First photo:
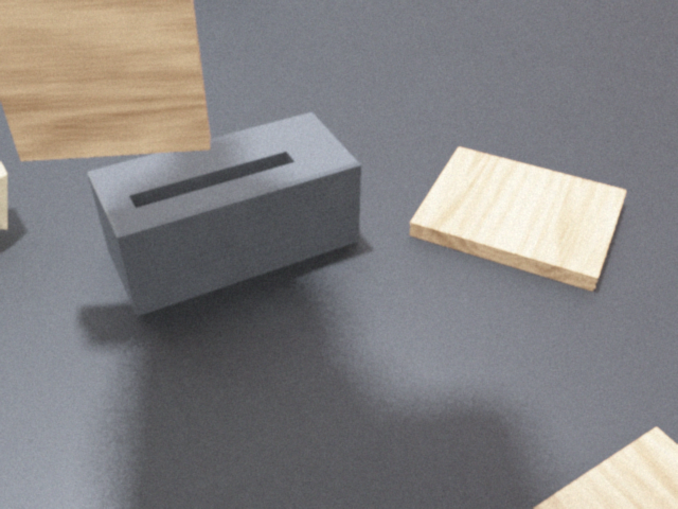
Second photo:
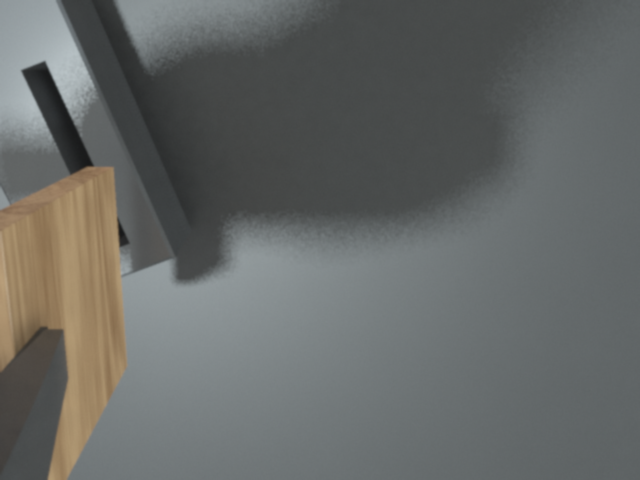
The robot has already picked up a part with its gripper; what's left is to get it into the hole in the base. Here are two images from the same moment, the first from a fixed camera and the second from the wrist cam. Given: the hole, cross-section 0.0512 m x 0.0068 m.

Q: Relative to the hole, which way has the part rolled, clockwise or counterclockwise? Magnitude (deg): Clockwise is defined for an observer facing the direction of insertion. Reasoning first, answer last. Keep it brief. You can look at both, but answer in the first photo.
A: Across its leading end, its midline runs from (23, 155) to (210, 144)
Matched to the hole, that would run from (22, 174) to (205, 127)
So it's rolled about 21° clockwise
=> Clockwise, 21 deg

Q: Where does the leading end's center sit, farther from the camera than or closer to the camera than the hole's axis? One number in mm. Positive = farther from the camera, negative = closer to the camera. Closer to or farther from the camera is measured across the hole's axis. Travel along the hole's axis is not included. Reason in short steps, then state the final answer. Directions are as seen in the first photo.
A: The first photo: leading end at (117, 149), hole at (214, 178)
The second photo: leading end at (108, 270), hole at (77, 160)
Let g be the gap along the axis, d the offset away from the first photo's camera, and s the offset to the right in the first photo
s ≈ -25.6 mm
In the first photo it looks 10.7 mm out along the axis: 0.81 g + 0.58 d + 0.04 s = 10.7
In the second photo it looks 5.5 mm out along the axis: 0.32 g + 0.92 d - 0.24 s = 5.5
Solving: g = 19.9 mm, d = -7.6 mm
=> -7.6

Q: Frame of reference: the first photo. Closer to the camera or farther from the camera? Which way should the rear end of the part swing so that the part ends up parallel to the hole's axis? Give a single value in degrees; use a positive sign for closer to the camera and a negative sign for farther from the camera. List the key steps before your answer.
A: If it were straight, the part would be seen about 57° from end-on
It's seen about 57° from end-on
Its rear end leans 57 - 57 = 0°
=> 0
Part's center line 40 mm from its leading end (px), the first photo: (86, 9)
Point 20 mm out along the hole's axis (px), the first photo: (207, 121)
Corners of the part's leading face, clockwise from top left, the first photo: (25, 149), (210, 138), (210, 150), (20, 161)
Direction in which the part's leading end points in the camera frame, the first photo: [0.00, 0.74, 0.67]
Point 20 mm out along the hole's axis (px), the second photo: (51, 171)
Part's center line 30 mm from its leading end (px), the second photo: (69, 314)
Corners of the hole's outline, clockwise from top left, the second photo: (20, 70), (45, 60), (130, 243), (107, 252)
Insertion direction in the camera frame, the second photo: [-0.05, -0.25, 0.97]
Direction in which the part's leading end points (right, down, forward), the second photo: [-0.05, -0.25, 0.97]
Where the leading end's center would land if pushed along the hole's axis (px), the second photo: (127, 248)
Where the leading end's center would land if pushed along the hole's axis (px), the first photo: (130, 206)

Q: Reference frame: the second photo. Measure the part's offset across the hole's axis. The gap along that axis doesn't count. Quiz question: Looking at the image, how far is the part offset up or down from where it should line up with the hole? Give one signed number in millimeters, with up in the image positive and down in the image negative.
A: -24.2 mm

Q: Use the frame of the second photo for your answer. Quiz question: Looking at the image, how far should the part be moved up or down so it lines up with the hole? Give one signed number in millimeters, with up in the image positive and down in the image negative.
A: +24.2 mm
